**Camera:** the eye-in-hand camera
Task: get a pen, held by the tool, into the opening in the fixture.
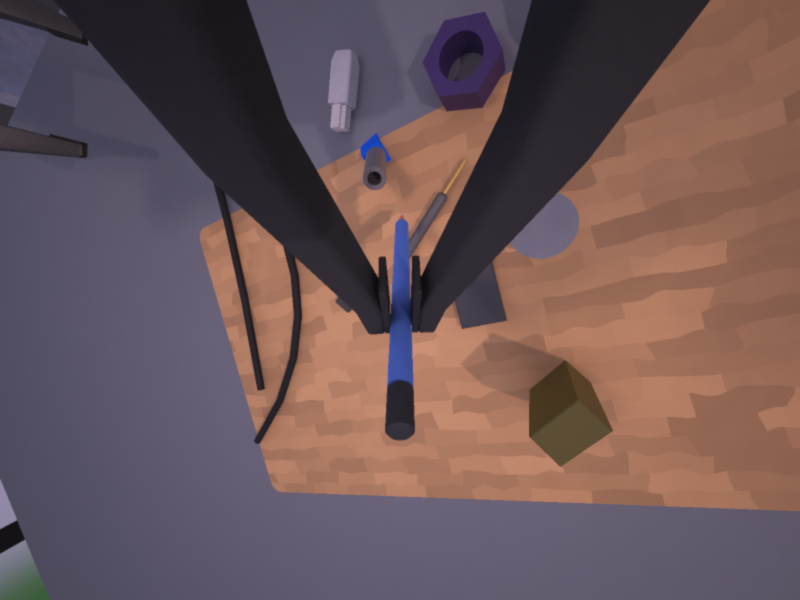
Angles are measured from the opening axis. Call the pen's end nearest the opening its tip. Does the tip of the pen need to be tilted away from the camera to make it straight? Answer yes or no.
no
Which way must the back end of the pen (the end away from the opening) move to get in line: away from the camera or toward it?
Away from the camera
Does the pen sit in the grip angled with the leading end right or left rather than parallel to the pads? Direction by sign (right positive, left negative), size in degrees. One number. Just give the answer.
+2
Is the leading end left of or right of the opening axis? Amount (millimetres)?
16.8 mm right
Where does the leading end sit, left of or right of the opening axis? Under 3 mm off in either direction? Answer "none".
Right
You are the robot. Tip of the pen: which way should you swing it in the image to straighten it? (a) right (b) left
b
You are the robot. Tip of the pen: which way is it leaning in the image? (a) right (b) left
a
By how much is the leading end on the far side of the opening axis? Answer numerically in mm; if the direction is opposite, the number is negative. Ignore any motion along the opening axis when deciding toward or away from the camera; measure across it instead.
+22.3
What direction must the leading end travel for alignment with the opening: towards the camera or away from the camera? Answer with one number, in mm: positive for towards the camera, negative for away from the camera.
+22.3
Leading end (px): (401, 214)
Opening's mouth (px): (374, 178)
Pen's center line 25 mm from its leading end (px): (401, 231)
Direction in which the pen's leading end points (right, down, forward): [0.01, -0.60, 0.80]
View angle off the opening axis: 21 deg
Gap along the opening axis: 1.2 mm
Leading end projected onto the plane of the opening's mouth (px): (401, 213)
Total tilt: 5 deg
